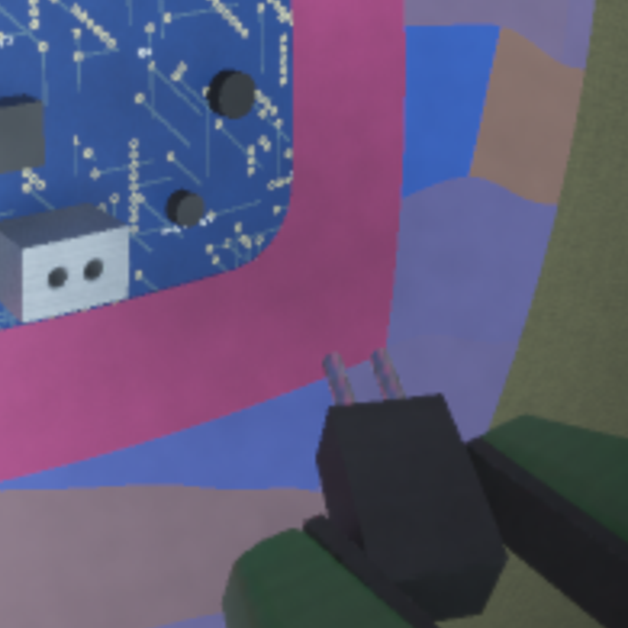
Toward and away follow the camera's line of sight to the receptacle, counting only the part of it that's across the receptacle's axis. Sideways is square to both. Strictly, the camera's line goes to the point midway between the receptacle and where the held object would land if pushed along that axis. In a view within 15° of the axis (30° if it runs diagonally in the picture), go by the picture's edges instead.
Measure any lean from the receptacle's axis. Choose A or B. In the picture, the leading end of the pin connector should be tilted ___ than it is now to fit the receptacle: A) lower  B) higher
A

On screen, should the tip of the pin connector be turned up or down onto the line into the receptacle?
down

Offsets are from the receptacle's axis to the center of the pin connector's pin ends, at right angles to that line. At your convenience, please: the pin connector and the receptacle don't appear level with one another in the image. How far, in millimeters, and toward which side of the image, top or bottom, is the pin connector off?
Toward the top, 8.5 mm

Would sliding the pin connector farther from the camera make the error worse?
Yes

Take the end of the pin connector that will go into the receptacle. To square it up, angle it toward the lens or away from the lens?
Toward the lens

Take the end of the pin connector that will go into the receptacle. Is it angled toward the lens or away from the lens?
Away from the lens
